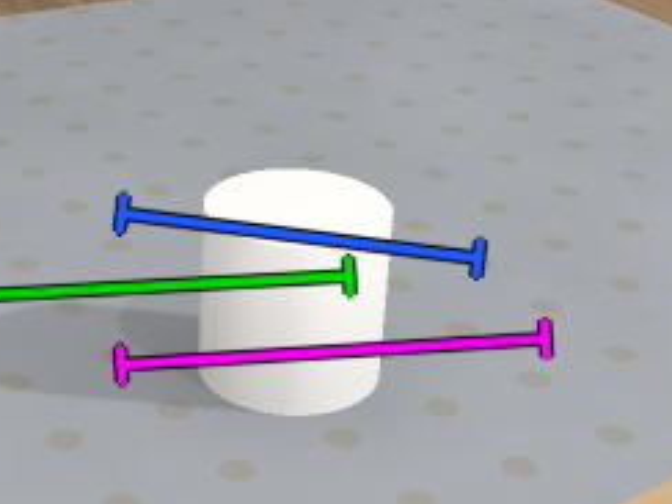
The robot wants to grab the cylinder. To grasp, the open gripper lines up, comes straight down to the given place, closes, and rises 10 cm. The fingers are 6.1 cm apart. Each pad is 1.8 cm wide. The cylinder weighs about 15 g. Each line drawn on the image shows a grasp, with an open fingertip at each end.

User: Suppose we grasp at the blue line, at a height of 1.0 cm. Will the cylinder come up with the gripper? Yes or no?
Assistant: No
